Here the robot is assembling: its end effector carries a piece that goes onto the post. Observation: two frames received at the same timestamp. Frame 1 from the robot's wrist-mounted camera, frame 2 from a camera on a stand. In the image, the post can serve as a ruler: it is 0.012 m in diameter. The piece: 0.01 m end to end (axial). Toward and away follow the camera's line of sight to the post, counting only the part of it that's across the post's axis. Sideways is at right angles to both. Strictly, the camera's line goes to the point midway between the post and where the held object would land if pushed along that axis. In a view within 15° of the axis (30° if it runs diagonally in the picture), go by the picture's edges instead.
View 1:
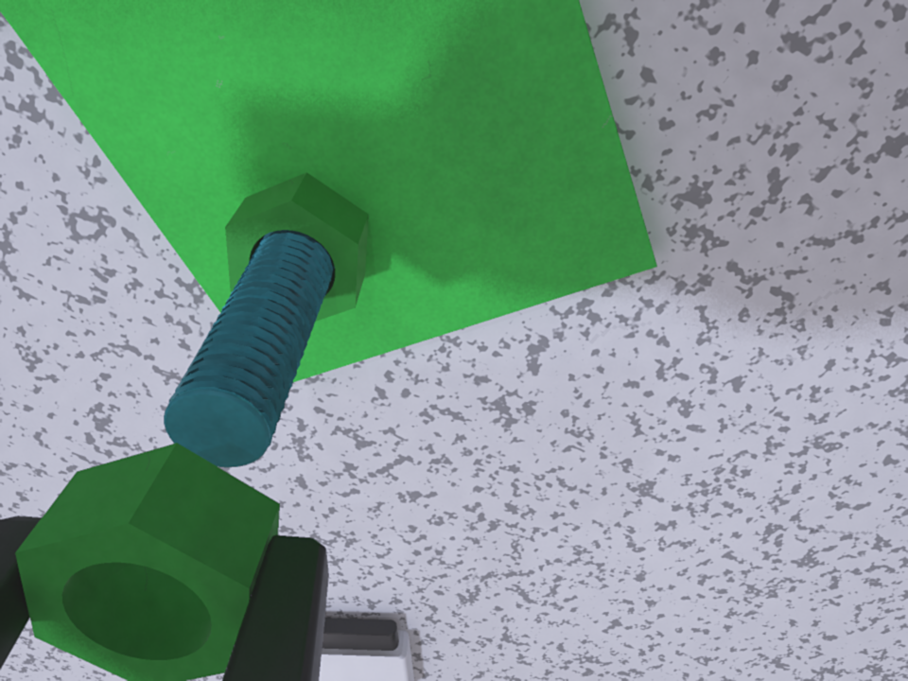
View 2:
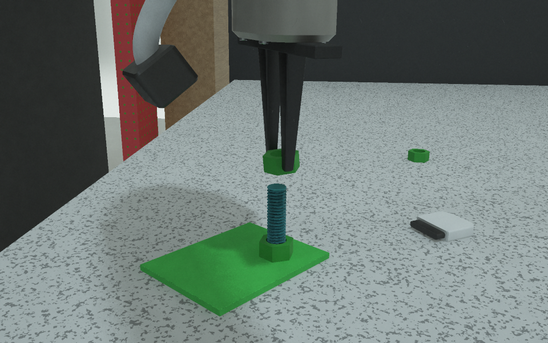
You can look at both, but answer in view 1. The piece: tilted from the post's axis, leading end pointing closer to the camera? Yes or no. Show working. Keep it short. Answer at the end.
Leading end at (182, 526)
10 mm back along its center line: (138, 612)
If it were straight, that would be at (140, 618)
The difference has a component of 5.1 px closer to the camera
At about 6.14 px/mm, that's 5.1 / 6.14 = 0.8 mm
Its tail end leans asin(0.8 / 10) = 5° that way, so its leading end points farther from the camera
Answer: no

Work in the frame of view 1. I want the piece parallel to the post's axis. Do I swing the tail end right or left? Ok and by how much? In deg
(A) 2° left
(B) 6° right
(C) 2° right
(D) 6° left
C

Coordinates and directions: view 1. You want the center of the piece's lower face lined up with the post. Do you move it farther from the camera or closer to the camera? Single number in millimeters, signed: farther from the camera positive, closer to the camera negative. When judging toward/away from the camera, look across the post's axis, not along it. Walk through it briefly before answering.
View 1: leading end at (182, 526), post at (215, 432)
View 2: leading end at (282, 169), post at (276, 186)
Let g be the gap along the axis, d the offset away from view 1's camera, and s the offset to the right in view 1
s ≈ 0.9 mm
In view 1 it looks 9.6 mm out along the axis: 0.74 g + 0.67 d = 9.6
In view 2 it looks 3.0 mm across the axis (right is positive): 1.0 d + 0.06 s = 3.0
Solving: g = 10.3 mm, d = 2.9 mm
Answer: -2.9
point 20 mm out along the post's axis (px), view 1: (139, 595)
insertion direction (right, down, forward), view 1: [0.06, -0.59, 0.81]
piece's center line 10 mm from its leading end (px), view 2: (280, 153)
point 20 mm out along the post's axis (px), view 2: (277, 154)
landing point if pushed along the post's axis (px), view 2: (281, 186)
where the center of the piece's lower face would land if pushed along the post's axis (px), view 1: (215, 452)

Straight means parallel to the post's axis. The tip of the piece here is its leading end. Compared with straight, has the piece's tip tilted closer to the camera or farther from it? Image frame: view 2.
Farther from the camera.

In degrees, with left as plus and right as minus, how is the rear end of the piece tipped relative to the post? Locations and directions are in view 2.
+5°
